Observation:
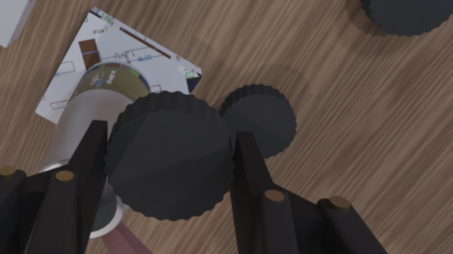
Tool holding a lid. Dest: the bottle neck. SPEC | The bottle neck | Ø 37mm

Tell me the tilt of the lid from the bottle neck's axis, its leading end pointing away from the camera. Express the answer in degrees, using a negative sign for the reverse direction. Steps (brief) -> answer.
Leading end at (169, 145)
10 mm back along its center line: (168, 160)
If it were straight, that would be at (168, 160)
The difference has a component of 0.0 px away from the camera
At about 2.62 px/mm, that's 0.0 / 2.62 = 0.0 mm
Its back end leans asin(0.0 / 10) = 0° that way
So: 0
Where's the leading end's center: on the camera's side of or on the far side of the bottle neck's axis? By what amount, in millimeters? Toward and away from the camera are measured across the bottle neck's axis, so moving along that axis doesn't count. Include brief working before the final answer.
Leading end at (169, 145), bottle neck at (77, 201)
Gap along the axis ≈ 1.3 mm
Pushed straight on, it lands at (170, 143)
Its miss has a component of 77.5 px towards the camera
Scale that way ≈ 2.3 px/mm
Offset = 77.5 / 2.3 = 33.7 mm
So: 33.7 mm to the camera's side
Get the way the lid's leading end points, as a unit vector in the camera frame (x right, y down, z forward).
[0.13, -0.39, 0.91]
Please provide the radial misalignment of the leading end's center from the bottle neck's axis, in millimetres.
43.9
